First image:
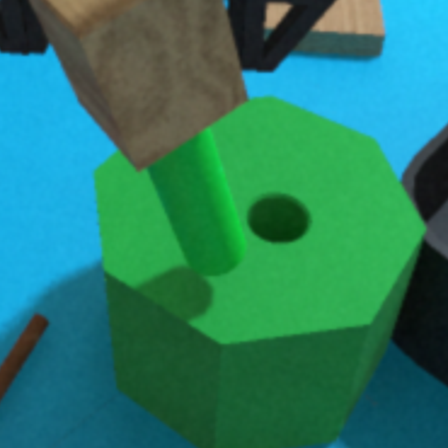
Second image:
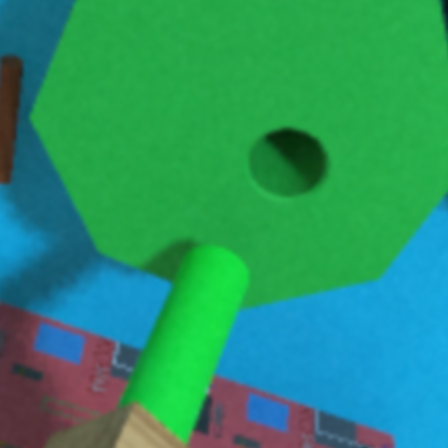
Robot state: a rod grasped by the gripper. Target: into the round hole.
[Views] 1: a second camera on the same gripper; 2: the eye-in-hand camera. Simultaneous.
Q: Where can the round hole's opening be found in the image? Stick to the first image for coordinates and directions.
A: (277, 217)
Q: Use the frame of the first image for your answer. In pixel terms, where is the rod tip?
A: (214, 248)
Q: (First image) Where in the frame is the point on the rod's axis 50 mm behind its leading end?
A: (138, 43)
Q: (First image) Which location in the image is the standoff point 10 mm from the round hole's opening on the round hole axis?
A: (281, 183)
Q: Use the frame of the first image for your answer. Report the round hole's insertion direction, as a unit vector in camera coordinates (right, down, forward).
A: [0.03, 0.77, 0.63]
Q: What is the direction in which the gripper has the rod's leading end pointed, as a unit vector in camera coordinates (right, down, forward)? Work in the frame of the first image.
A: [0.28, 0.70, 0.66]
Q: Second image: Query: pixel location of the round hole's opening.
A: (287, 166)
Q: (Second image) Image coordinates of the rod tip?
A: (216, 271)
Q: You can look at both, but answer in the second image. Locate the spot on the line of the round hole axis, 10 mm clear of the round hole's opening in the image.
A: (286, 201)
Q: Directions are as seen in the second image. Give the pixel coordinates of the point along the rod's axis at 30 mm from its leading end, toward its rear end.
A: (157, 411)
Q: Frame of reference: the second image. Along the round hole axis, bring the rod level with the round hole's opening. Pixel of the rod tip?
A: (218, 244)
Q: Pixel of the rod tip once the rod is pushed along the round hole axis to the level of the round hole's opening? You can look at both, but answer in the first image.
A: (213, 273)
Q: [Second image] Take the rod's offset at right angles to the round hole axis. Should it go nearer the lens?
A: Yes
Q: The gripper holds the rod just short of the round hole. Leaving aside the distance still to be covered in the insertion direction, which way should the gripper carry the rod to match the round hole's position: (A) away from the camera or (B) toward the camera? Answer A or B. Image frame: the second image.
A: B
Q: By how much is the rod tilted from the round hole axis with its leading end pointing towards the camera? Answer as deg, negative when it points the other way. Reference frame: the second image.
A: 7
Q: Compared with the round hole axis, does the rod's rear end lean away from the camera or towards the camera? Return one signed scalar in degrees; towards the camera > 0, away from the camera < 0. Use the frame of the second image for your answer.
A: -7
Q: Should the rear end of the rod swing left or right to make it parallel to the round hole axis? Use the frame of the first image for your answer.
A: Right
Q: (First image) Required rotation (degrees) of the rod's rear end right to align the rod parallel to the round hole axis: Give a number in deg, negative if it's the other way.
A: 13
